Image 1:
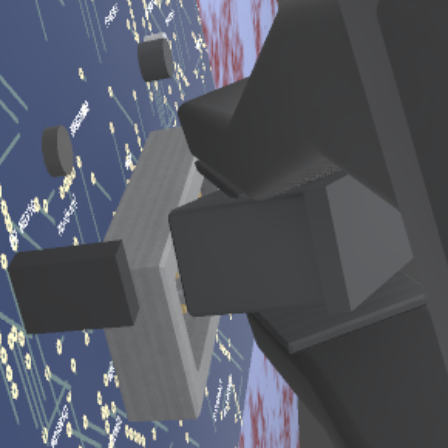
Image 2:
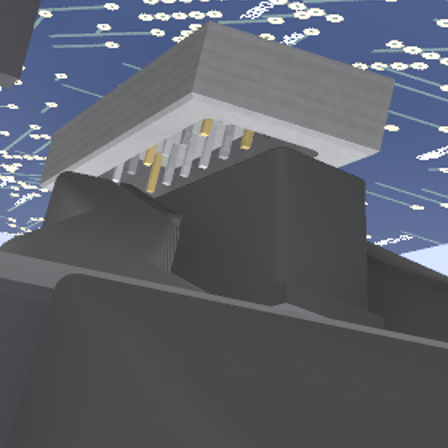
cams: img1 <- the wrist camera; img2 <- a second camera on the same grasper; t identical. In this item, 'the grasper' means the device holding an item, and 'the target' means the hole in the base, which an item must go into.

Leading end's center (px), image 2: (192, 213)
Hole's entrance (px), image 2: (180, 174)
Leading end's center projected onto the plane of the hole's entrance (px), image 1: (200, 238)
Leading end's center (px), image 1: (236, 234)
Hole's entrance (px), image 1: (204, 254)
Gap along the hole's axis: 3.7 mm
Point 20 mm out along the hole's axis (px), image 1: (404, 232)

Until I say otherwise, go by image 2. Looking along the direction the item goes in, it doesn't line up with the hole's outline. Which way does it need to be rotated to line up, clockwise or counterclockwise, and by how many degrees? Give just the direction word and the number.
counterclockwise 17

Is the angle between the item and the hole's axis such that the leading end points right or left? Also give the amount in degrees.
10 deg left

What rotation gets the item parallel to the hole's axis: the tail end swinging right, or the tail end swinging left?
Left
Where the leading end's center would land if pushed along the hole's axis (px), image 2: (200, 179)

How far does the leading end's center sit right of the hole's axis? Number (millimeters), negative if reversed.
+2.0
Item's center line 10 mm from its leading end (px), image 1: (330, 222)

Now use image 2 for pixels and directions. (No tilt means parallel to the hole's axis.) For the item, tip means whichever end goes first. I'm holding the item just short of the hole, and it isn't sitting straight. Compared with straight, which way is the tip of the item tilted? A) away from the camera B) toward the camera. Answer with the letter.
A

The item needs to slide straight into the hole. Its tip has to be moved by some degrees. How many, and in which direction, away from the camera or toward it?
8 degrees, toward the camera.
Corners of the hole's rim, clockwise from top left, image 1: (210, 153), (228, 234), (197, 375), (174, 279)
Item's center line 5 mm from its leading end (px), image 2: (190, 258)
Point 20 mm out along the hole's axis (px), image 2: (135, 358)

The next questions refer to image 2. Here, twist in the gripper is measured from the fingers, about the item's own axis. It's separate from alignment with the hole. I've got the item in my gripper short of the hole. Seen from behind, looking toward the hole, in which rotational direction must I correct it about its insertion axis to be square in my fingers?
Counter-clockwise

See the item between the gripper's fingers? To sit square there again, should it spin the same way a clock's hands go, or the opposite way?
It should spin the opposite way to a clock's hands, by 17°.

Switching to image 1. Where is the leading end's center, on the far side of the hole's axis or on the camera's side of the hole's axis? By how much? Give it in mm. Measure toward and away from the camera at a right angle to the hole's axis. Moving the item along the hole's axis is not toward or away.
1.1 mm to the camera's side

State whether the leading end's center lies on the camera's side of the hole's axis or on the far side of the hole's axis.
Camera's side
